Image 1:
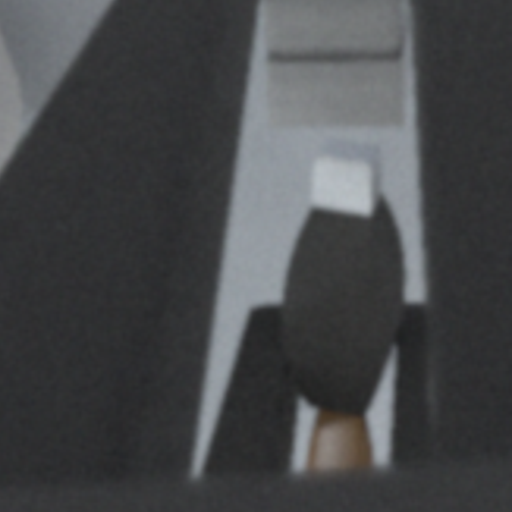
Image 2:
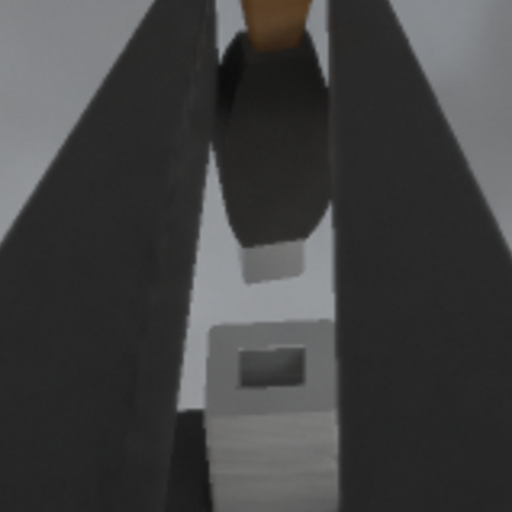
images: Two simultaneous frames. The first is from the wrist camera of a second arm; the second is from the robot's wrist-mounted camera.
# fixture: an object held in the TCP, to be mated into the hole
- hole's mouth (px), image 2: [271, 366]
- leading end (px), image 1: [348, 150]
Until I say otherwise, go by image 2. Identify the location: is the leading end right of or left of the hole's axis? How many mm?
0 mm
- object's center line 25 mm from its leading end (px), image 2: [275, 57]
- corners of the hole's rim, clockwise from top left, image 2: [238, 349], [304, 346], [304, 384], [237, 387]
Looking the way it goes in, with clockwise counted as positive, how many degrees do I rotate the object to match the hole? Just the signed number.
+11
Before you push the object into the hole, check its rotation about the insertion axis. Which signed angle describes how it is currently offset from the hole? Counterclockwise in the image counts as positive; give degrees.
+11°
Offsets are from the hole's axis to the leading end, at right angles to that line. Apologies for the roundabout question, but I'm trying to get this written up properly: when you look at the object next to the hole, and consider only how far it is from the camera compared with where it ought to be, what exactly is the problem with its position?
It's too far from the camera
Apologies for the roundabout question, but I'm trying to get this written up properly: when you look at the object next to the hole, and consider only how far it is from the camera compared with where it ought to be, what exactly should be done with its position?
Move it closer to the camera
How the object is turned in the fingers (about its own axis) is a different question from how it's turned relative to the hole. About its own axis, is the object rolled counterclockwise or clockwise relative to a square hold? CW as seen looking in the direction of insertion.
counterclockwise
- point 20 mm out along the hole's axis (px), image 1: [349, 296]
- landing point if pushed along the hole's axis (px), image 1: [345, 74]
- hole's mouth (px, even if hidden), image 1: [341, 98]
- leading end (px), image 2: [270, 267]
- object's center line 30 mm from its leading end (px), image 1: [341, 428]
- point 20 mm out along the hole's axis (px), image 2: [261, 208]
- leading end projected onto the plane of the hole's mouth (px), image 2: [273, 326]
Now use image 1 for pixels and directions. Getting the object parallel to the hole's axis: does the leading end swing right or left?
left
